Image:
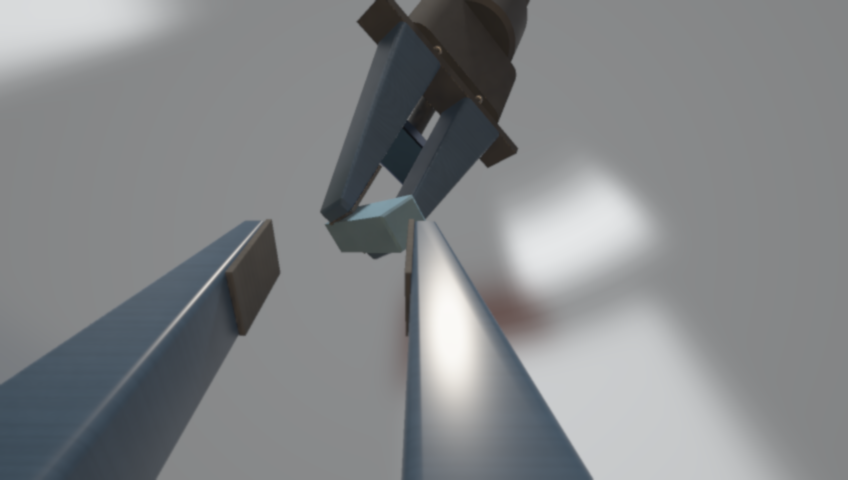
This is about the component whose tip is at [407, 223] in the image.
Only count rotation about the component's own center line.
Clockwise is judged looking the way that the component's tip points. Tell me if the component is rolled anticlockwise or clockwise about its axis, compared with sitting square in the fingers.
anticlockwise
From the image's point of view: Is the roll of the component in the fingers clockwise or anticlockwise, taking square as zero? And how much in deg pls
19° clockwise
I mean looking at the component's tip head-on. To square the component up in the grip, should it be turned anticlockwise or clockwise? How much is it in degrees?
19° anticlockwise
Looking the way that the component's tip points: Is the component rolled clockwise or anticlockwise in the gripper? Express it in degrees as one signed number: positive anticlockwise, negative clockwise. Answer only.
19
